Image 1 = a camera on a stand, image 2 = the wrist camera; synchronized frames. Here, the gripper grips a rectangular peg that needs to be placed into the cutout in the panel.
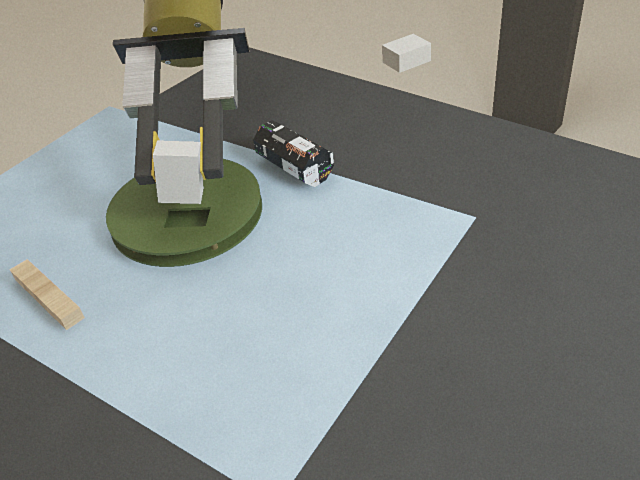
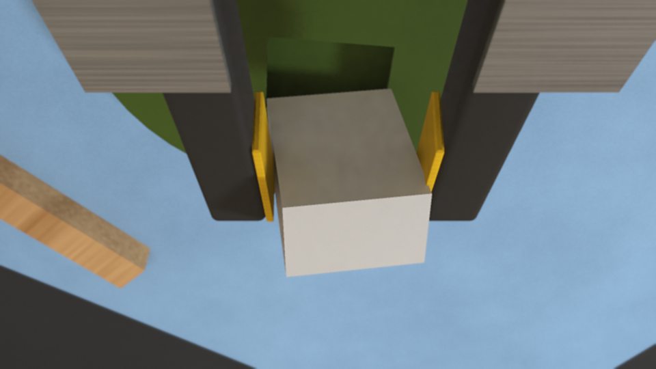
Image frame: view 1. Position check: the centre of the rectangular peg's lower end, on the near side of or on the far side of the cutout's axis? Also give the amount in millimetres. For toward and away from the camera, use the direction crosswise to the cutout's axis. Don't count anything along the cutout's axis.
Near side, 0.6 mm
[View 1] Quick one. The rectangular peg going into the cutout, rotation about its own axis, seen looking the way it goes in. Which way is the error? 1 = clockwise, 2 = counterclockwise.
2
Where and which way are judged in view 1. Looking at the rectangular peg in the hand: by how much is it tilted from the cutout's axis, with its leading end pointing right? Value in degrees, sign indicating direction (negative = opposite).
-9.1
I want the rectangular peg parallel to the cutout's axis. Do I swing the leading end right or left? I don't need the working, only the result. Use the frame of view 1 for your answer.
Right
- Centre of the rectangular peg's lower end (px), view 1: (181, 195)
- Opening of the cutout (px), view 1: (186, 217)
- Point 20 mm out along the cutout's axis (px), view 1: (180, 197)
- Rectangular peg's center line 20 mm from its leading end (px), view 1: (179, 173)
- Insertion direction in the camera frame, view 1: [0.09, 0.75, 0.65]
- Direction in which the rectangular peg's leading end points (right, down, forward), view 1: [-0.06, 0.78, 0.62]
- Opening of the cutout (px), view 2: (327, 78)
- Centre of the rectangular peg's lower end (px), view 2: (329, 127)
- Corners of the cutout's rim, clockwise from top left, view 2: (267, 36), (394, 47), (383, 116), (265, 107)
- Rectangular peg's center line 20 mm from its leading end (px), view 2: (341, 175)
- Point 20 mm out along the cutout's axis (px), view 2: (326, 121)
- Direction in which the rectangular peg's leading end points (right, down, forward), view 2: [-0.14, -0.63, 0.77]
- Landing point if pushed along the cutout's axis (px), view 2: (330, 79)
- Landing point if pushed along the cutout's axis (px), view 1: (187, 217)
